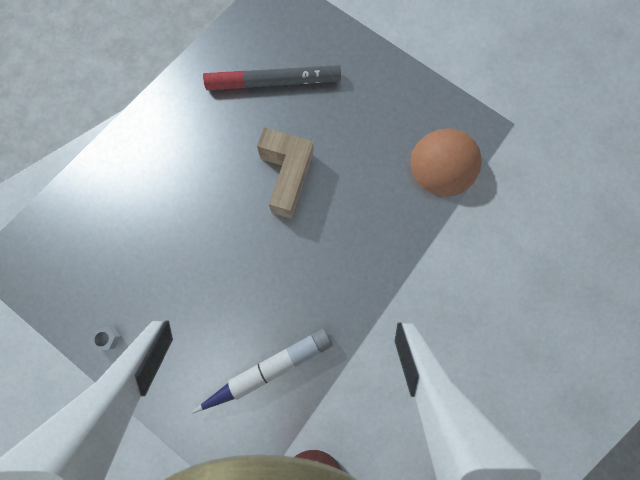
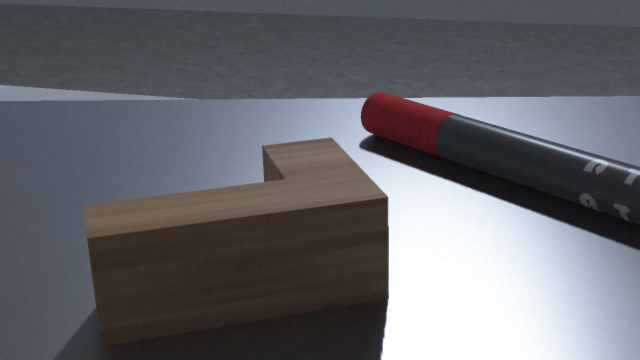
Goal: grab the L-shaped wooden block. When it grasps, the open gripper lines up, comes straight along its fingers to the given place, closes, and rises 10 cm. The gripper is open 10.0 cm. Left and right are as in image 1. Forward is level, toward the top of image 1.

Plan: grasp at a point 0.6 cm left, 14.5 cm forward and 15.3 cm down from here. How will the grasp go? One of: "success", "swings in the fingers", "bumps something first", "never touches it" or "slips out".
success
